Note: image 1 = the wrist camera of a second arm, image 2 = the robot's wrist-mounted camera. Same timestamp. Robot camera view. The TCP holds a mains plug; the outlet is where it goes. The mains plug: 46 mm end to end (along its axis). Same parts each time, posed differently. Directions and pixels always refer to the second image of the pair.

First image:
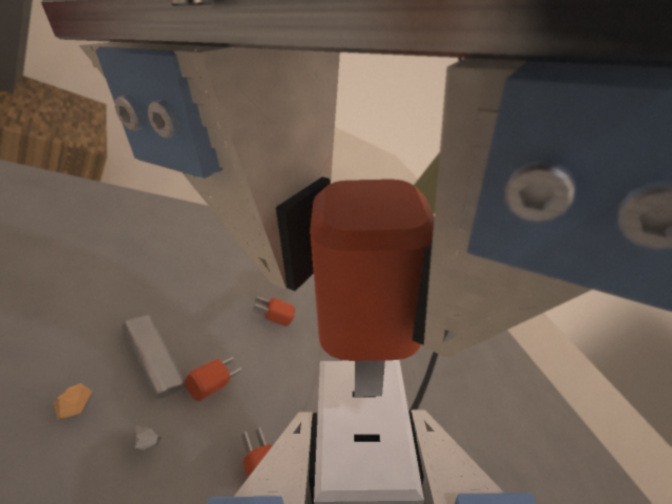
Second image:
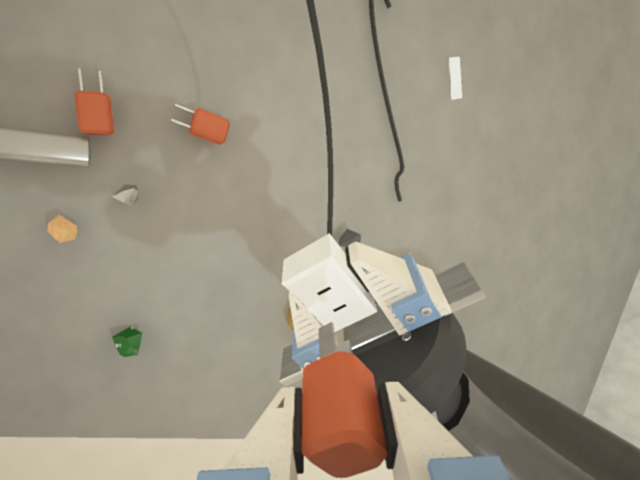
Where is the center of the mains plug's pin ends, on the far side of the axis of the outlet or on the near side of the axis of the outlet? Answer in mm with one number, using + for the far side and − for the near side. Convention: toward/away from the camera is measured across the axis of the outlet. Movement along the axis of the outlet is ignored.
+0.1
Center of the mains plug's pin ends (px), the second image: [334, 334]
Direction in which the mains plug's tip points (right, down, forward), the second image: [-0.03, -0.55, 0.83]

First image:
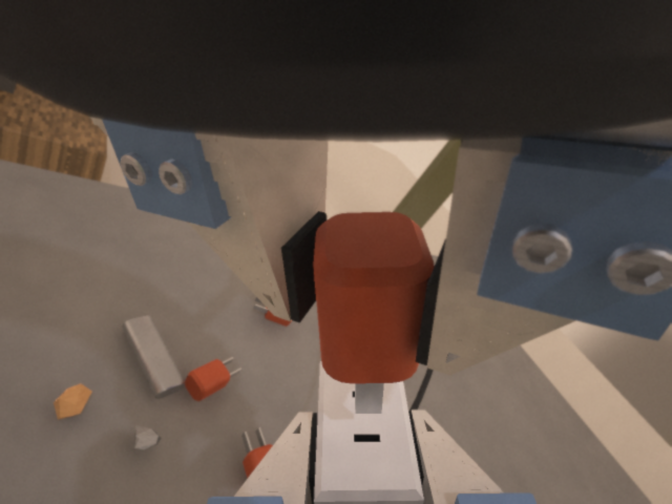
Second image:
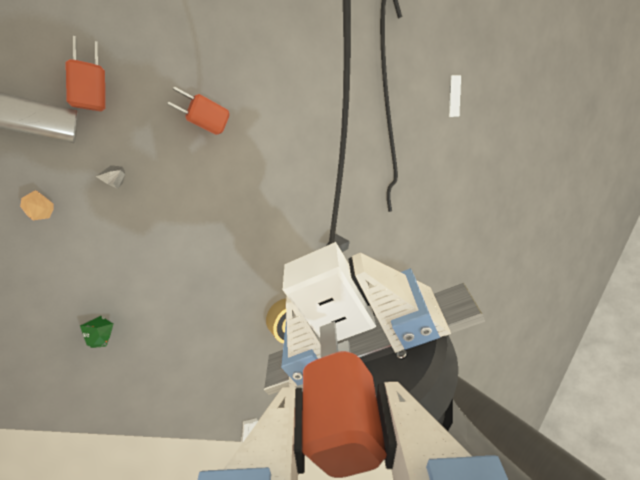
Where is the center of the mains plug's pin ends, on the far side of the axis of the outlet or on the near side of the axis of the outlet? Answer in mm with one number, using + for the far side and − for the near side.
0.0
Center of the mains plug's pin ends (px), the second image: [334, 334]
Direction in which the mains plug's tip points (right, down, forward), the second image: [-0.03, -0.56, 0.83]

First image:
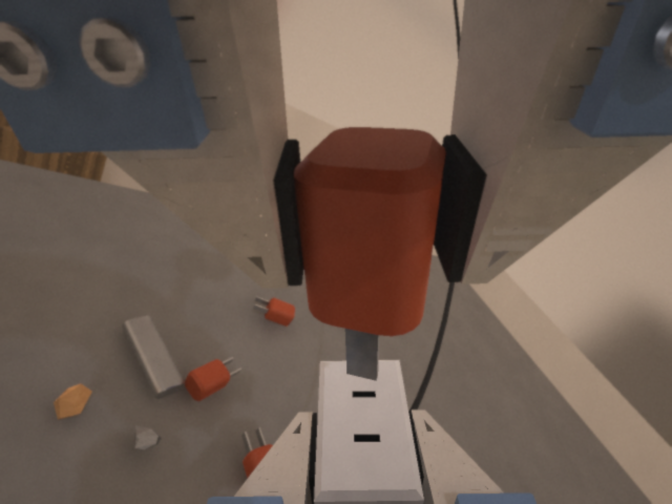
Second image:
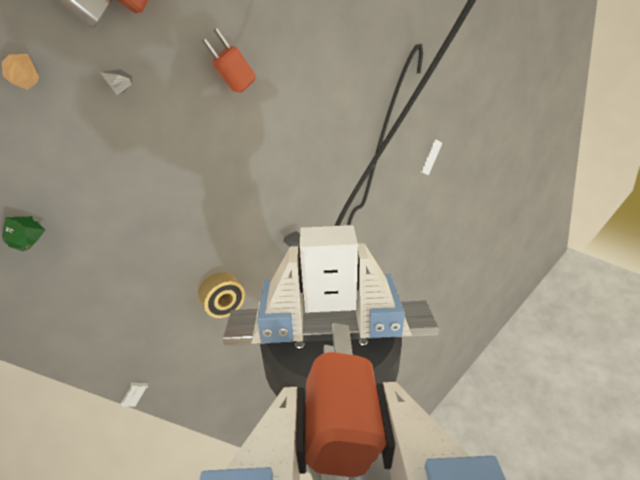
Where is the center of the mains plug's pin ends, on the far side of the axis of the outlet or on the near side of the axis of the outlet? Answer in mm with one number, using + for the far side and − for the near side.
+2.7
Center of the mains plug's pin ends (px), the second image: [335, 335]
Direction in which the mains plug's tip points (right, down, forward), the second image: [-0.02, -0.52, 0.85]

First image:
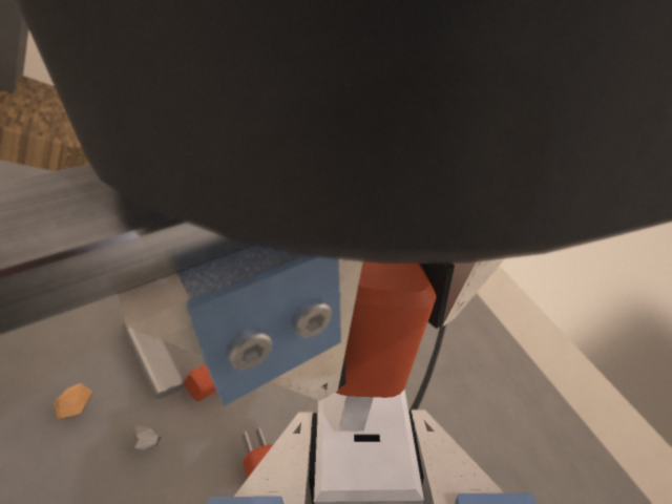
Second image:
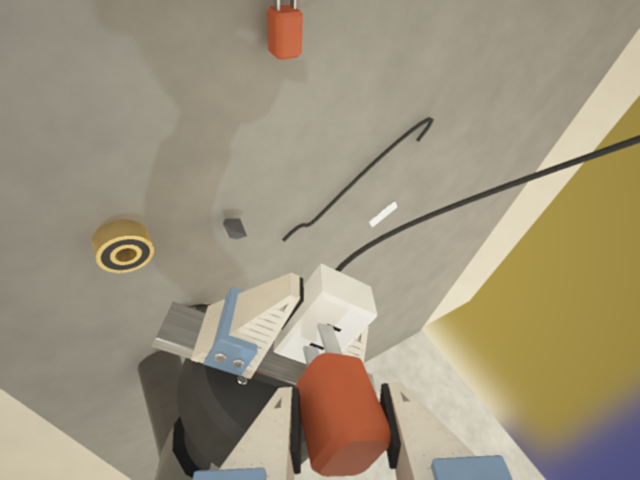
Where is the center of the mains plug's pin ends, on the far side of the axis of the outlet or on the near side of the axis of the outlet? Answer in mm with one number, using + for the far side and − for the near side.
-3.3
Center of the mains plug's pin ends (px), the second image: [317, 336]
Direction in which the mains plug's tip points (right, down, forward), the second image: [-0.24, -0.53, 0.81]

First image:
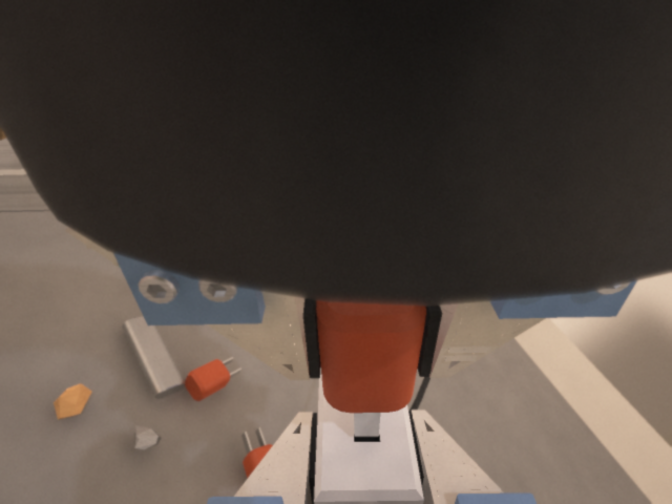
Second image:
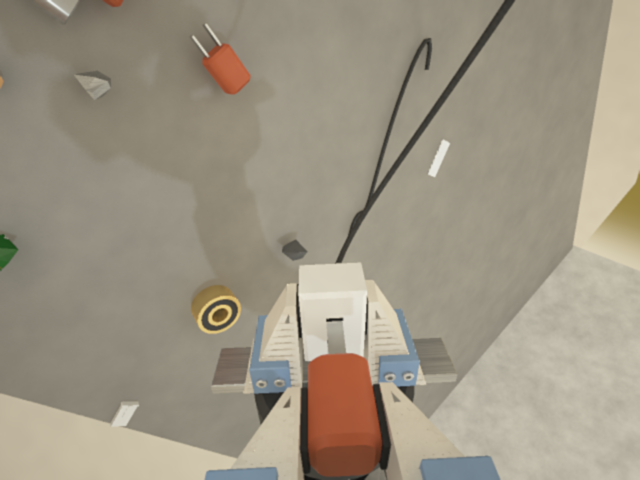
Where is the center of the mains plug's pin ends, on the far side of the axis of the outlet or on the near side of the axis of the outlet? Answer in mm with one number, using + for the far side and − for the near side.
-0.1
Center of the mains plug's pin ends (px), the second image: [334, 334]
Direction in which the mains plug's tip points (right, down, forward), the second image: [-0.03, -0.56, 0.83]

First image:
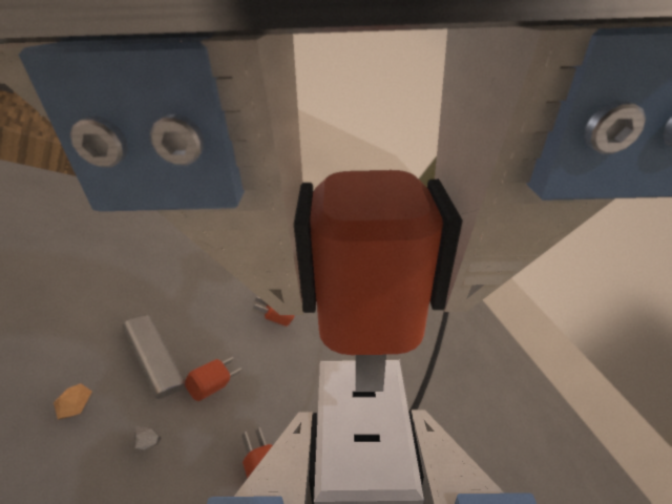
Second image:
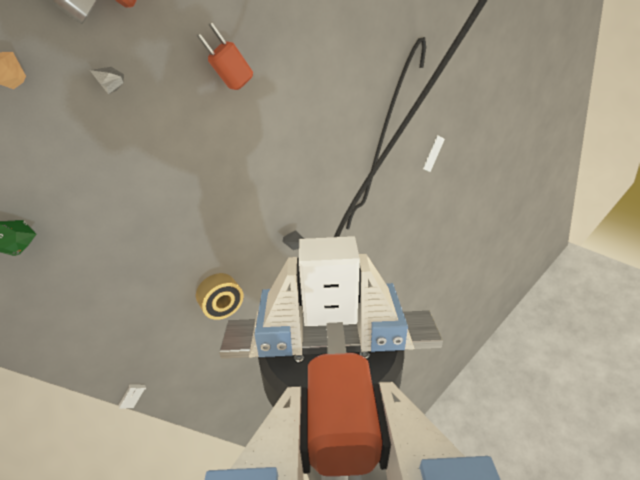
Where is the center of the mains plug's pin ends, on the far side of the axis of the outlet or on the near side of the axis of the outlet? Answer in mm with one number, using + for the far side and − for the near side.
0.0
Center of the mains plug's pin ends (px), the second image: [334, 334]
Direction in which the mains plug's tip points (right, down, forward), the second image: [-0.03, -0.56, 0.83]
